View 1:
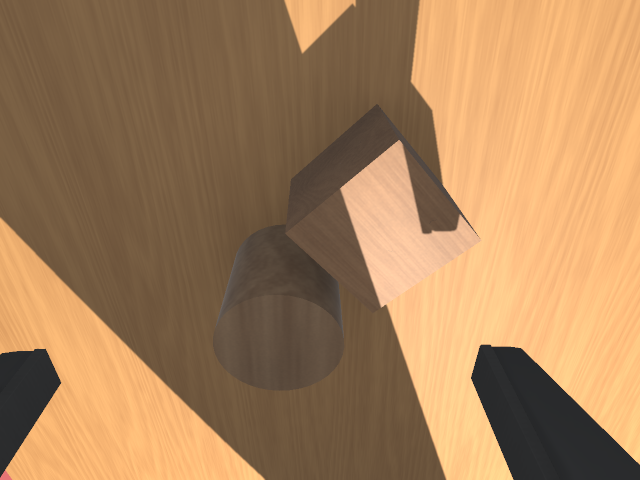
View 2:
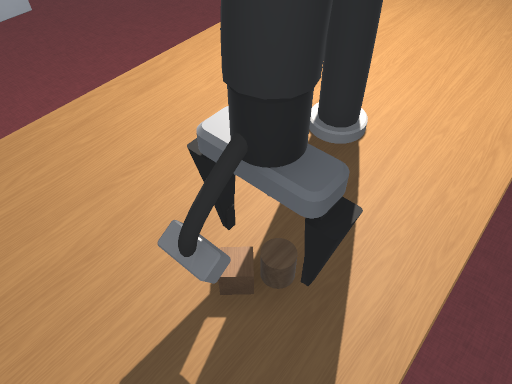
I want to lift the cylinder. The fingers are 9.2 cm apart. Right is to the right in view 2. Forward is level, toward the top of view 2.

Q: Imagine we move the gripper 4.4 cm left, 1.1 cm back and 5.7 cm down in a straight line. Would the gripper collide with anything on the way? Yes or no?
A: No
